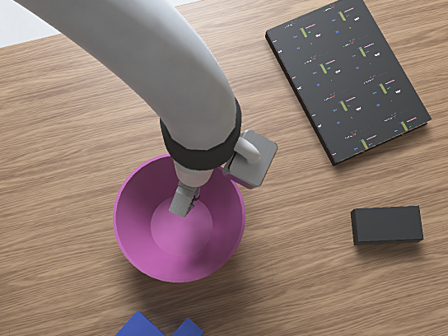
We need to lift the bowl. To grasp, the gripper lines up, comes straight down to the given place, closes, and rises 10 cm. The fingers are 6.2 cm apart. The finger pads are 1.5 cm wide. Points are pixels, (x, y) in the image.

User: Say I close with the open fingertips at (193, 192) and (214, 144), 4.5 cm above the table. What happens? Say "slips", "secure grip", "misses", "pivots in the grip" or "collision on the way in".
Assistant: pivots in the grip
